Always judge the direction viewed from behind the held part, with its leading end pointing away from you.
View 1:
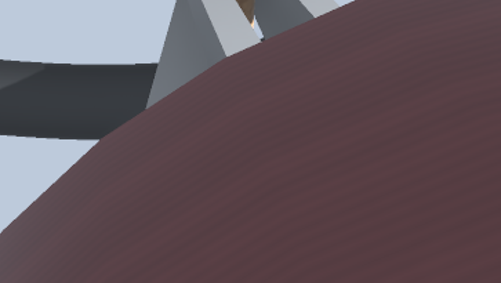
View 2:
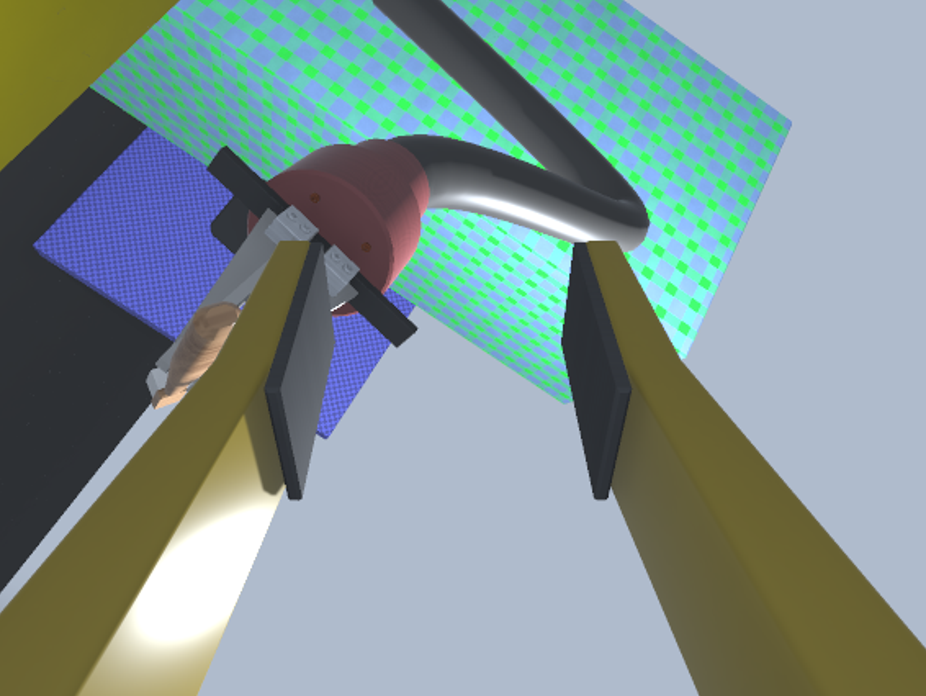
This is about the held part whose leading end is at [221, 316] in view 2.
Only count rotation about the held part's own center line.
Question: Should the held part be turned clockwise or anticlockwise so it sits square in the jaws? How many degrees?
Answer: Clockwise, 27.0°
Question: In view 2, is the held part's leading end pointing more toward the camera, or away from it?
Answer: Toward
